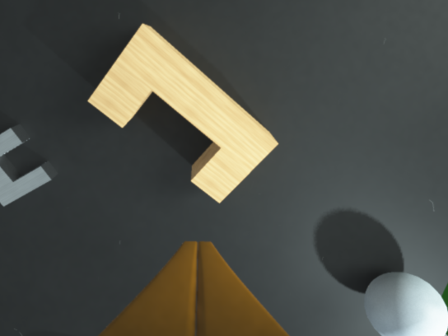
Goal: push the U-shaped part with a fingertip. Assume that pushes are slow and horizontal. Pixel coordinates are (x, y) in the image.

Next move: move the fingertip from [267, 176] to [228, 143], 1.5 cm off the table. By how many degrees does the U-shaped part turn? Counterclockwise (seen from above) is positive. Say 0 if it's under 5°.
0
